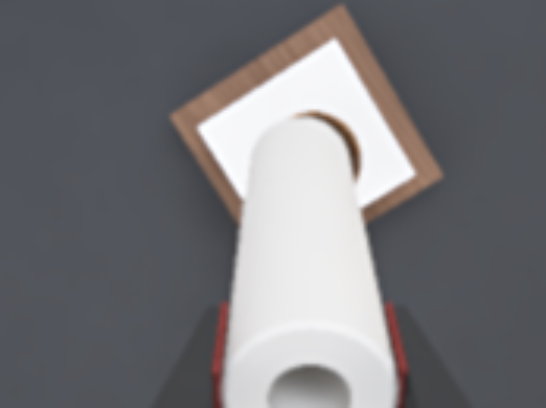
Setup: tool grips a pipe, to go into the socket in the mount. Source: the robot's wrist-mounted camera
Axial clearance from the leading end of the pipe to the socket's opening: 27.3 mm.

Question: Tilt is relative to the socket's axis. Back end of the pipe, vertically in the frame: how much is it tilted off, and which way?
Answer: 16°, down

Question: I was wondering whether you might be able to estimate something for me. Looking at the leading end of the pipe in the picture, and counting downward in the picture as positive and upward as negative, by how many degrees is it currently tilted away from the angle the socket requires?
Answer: -16°

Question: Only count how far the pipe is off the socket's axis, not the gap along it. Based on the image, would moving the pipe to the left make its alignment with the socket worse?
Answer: Yes

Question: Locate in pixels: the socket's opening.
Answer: [312, 161]

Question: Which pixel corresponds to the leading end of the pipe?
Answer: [299, 165]

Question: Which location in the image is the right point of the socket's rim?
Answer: [359, 161]

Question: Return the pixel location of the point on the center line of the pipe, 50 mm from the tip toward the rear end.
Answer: [301, 222]

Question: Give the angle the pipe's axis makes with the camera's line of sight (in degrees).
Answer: 20°

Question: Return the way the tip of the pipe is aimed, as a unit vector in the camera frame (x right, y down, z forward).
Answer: [0.00, -0.45, 0.89]

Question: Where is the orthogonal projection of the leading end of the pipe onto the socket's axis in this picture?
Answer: [313, 166]

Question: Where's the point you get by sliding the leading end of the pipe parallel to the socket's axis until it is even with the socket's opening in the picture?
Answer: [299, 160]
